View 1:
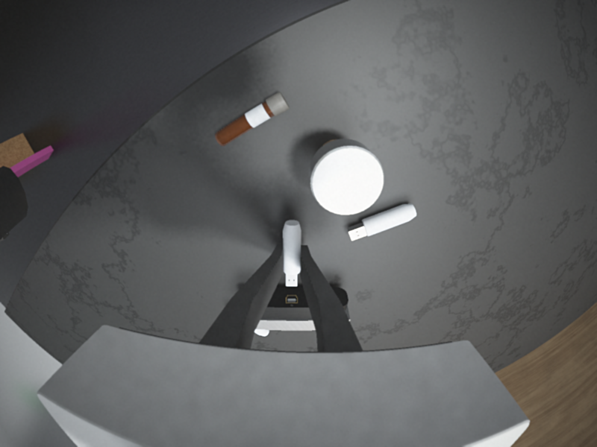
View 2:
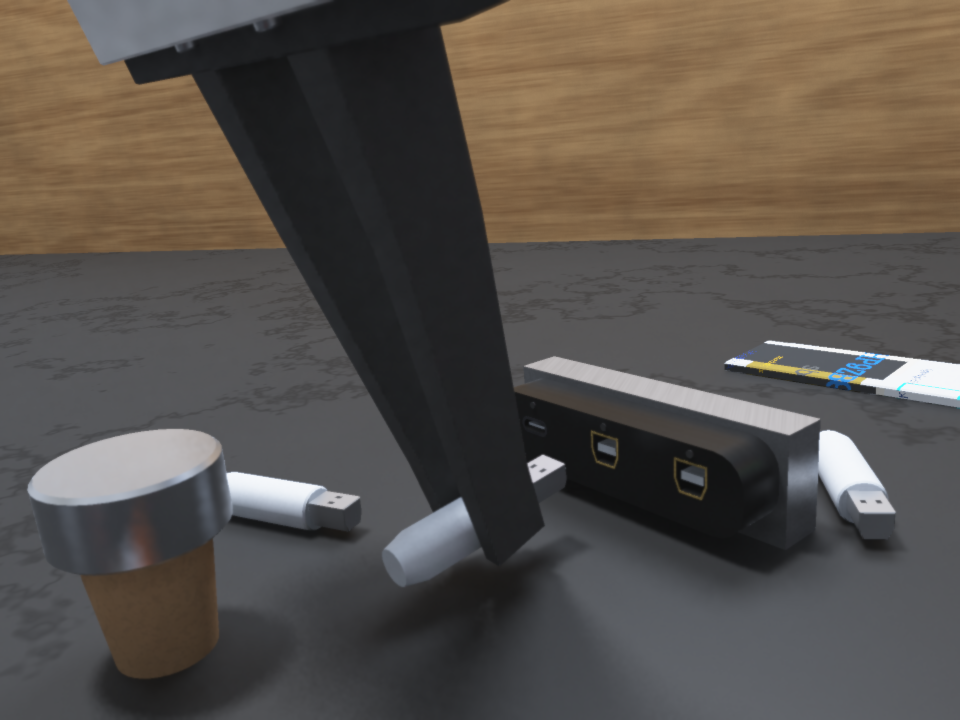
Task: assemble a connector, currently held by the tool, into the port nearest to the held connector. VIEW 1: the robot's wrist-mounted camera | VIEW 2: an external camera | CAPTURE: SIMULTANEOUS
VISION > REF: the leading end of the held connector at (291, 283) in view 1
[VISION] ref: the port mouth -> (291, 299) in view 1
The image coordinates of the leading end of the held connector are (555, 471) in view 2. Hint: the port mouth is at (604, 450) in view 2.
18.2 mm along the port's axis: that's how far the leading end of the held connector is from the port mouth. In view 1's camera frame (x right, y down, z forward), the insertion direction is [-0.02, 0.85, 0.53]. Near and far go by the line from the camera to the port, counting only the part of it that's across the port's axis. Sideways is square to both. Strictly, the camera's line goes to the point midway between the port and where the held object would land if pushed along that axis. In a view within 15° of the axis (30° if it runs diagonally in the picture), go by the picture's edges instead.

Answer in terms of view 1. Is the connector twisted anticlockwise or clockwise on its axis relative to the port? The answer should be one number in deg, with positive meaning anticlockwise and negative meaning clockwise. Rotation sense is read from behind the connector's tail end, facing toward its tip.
-2
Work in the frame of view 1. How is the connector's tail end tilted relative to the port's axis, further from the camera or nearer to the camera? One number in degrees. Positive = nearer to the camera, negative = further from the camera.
-7
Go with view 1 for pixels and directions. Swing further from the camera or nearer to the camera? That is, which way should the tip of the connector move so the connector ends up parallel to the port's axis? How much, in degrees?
7° further
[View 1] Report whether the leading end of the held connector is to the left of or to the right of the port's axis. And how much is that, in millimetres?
0.0 mm
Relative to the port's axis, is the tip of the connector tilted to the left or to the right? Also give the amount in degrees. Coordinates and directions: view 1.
0°
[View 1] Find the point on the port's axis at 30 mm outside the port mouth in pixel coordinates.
(291, 272)
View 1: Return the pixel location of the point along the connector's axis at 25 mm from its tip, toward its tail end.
(291, 255)
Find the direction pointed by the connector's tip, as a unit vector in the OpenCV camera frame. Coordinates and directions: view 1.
[-0.02, 0.91, 0.42]
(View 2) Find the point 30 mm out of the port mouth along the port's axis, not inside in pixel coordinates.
(521, 486)
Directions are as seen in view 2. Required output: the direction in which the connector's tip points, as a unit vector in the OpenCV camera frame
[0.76, -0.35, 0.54]
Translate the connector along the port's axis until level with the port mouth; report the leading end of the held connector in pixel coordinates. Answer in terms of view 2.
(604, 450)
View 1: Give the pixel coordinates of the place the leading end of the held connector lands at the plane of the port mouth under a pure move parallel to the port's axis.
(291, 299)
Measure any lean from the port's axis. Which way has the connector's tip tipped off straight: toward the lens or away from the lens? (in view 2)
Toward the lens, by 4°.
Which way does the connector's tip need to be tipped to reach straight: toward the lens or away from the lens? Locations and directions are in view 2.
Away from the lens, by 4°.
